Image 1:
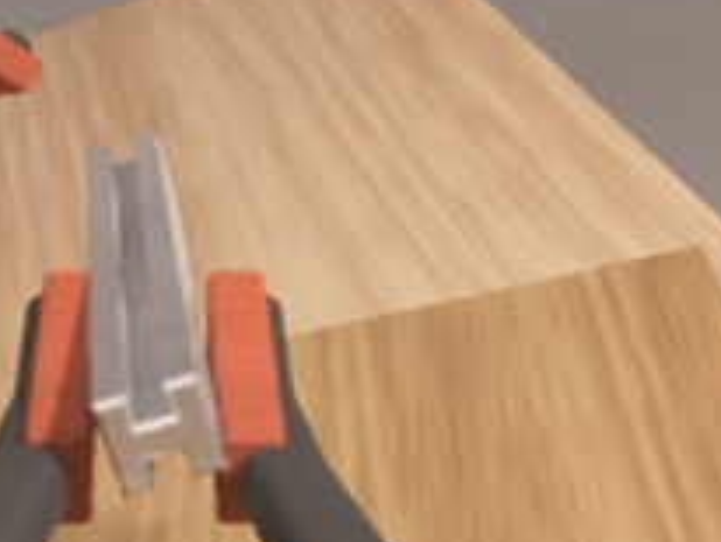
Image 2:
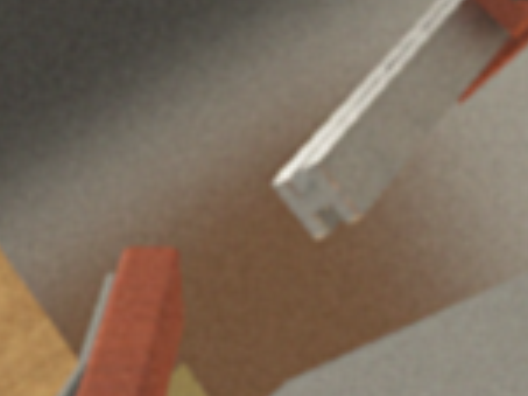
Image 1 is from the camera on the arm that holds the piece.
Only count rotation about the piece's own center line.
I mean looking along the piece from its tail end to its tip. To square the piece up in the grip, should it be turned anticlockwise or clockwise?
clockwise
